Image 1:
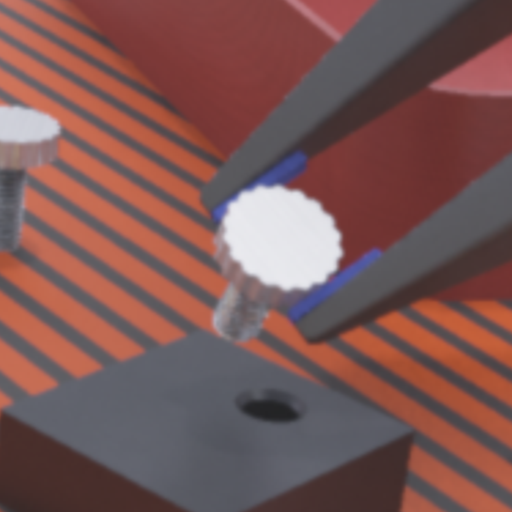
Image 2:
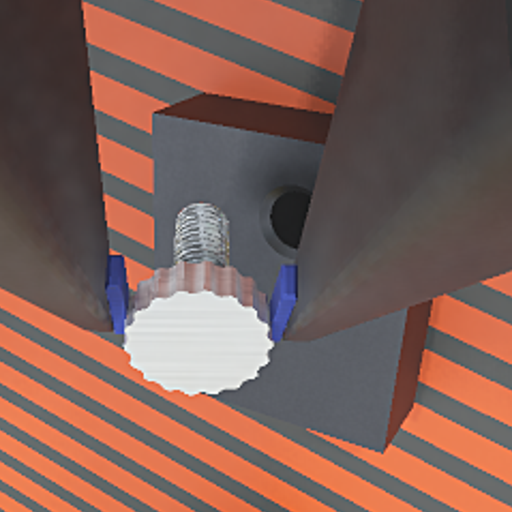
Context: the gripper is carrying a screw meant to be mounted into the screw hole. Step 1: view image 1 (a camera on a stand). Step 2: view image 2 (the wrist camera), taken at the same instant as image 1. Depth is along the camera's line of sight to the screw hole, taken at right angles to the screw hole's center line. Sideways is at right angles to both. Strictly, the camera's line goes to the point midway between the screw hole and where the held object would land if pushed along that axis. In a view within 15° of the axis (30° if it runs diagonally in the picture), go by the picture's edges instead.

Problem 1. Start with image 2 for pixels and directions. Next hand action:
Tilt the screw's tail end 30.7 deg toward the top of the picture and 11.6 deg to the far side, pivoting on its tip. Shift the screw 7.9 mm toward the bottom of the picture and 7.0 mm to the near side. Then slide it straight in.
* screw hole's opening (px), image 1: [271, 405]
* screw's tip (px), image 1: [235, 323]
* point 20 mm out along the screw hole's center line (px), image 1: [287, 294]
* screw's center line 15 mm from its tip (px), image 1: [262, 274]
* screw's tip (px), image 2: [202, 223]
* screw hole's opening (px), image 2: [293, 223]
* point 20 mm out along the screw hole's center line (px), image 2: [233, 269]
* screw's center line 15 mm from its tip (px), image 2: [199, 289]
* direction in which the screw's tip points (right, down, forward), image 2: [0.00, -0.74, 0.68]
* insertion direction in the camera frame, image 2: [0.47, -0.45, 0.75]
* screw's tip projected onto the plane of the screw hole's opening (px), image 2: [234, 202]
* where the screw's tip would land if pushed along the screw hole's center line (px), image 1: [227, 379]
